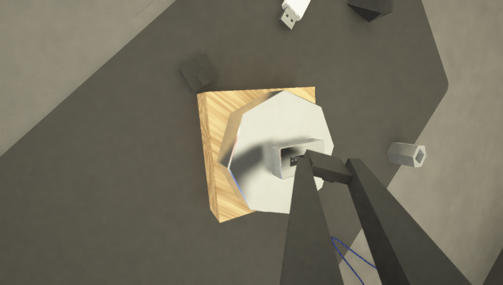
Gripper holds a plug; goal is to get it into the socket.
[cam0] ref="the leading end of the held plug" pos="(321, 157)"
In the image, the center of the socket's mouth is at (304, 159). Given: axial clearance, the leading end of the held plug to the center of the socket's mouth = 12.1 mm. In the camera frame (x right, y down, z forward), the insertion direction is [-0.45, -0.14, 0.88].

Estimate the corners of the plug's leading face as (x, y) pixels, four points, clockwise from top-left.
(306, 148), (340, 157), (336, 164), (303, 156)
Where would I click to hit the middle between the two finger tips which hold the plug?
(325, 164)
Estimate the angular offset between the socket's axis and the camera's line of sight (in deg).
42 degrees
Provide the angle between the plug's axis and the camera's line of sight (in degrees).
36 degrees
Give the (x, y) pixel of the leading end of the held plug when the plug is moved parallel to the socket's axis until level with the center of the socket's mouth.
(307, 153)
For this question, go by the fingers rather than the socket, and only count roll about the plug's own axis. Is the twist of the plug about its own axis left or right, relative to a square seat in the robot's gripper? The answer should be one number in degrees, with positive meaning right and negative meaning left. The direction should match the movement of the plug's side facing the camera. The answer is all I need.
17
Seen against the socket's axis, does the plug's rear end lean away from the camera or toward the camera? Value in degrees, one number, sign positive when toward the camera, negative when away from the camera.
20
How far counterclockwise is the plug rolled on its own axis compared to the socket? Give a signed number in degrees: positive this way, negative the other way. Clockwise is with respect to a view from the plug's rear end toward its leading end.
-17
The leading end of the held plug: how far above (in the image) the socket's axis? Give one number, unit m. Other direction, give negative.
0.0040
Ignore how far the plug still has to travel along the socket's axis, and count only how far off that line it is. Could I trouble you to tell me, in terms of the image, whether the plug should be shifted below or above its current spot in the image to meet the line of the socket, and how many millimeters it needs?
Below, 4.0 mm
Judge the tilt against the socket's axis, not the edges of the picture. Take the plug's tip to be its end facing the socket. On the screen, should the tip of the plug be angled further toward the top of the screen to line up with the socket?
No
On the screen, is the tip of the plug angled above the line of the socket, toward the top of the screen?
Yes
